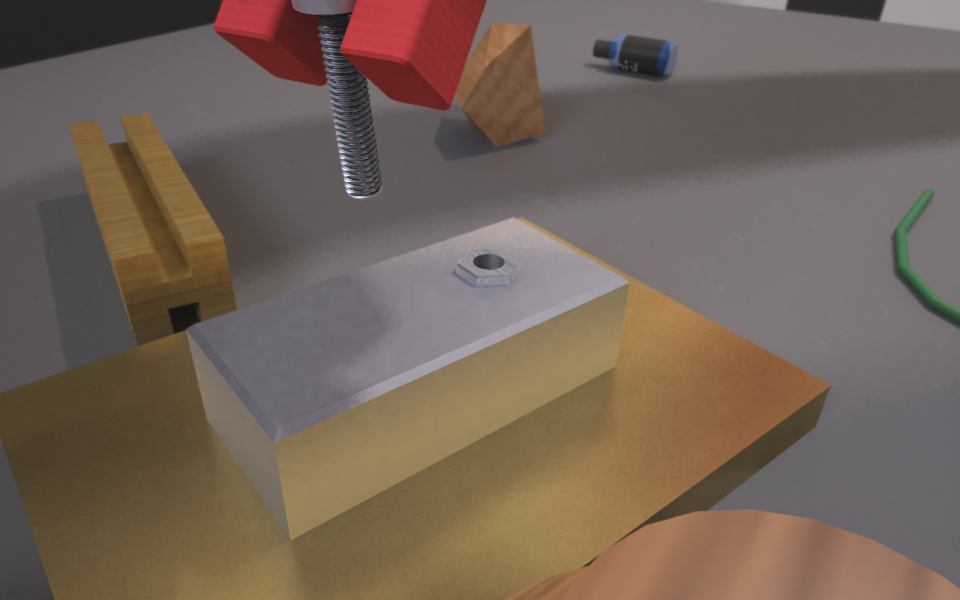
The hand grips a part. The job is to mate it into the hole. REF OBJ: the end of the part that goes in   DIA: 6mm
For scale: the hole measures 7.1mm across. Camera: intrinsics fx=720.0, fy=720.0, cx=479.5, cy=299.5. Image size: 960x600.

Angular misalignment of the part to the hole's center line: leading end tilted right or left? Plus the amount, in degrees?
right, 4 degrees
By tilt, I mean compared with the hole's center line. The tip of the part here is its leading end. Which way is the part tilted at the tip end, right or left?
Right
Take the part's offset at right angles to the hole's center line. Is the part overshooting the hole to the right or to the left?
left
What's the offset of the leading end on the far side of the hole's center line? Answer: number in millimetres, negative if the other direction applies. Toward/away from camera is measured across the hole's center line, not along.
-31.3
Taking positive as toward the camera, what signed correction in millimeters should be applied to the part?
-31.3 mm
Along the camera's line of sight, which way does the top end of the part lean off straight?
Toward the camera
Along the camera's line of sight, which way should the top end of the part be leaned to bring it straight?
Away from the camera
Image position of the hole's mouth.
[488, 261]
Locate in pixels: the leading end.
[364, 190]
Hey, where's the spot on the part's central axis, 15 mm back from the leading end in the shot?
[350, 101]
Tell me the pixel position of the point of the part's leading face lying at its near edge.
[363, 199]
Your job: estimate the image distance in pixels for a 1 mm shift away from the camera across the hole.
2.2
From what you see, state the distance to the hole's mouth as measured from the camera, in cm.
16.0 cm
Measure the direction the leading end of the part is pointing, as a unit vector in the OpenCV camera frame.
[0.04, 0.79, 0.61]
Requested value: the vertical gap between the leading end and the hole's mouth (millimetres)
30.7 mm
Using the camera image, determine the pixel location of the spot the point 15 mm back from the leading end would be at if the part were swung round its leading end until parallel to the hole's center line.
[358, 97]
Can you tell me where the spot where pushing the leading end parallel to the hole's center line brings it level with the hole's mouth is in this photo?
[374, 345]
